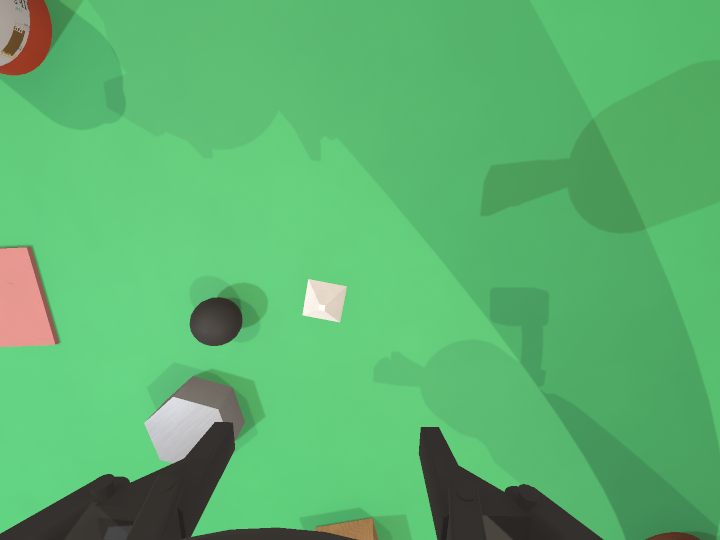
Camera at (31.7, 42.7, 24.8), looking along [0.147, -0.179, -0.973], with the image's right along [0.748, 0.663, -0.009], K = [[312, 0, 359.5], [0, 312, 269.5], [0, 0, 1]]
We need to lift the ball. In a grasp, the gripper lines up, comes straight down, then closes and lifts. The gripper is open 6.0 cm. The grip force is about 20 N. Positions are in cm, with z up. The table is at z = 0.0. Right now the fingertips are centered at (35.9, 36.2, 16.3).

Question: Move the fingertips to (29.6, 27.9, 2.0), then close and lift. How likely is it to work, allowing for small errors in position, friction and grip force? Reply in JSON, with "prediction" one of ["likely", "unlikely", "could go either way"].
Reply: {"prediction": "likely"}

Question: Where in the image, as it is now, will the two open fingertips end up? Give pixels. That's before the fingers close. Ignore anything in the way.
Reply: (180, 321) and (256, 322)
